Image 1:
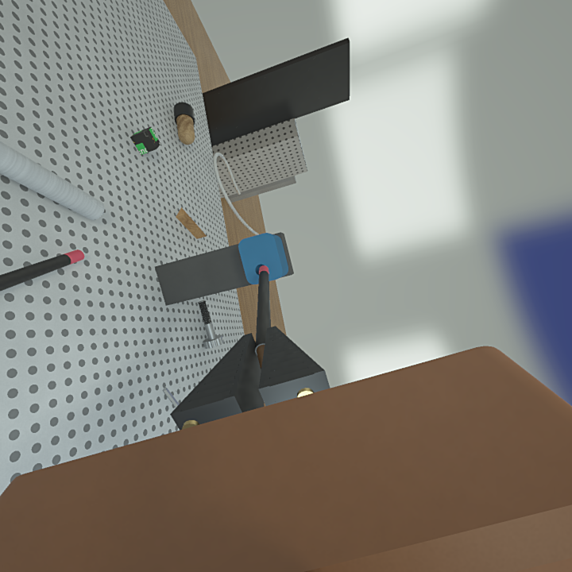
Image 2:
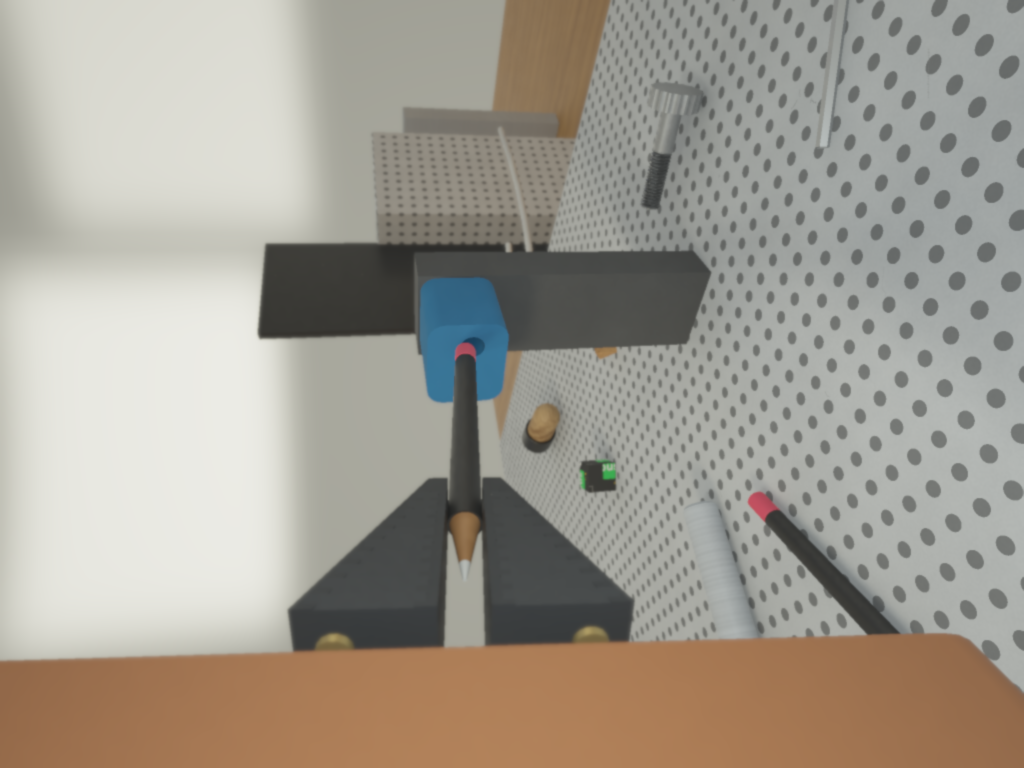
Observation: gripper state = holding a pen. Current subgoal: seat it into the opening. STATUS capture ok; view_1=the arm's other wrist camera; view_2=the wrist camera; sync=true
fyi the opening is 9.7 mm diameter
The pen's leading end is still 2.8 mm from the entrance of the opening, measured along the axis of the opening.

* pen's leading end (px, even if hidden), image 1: (263, 269)
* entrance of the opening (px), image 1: (261, 270)
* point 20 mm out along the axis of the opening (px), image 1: (254, 271)
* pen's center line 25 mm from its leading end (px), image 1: (263, 280)
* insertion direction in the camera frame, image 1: [0.15, -0.12, 0.98]
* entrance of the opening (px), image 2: (472, 347)
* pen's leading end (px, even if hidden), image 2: (465, 351)
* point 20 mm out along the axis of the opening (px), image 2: (480, 380)
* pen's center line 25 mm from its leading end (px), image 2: (465, 375)
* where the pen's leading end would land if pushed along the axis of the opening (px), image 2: (464, 347)
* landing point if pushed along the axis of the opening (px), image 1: (264, 269)
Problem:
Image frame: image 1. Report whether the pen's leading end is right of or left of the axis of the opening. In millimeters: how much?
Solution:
3.1 mm right
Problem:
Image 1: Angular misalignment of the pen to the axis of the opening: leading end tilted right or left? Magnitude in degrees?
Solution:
12.4 degrees left
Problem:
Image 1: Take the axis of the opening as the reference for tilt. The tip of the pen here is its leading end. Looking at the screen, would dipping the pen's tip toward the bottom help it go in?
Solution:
Yes
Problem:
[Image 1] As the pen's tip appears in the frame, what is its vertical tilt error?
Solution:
Tip tilted up
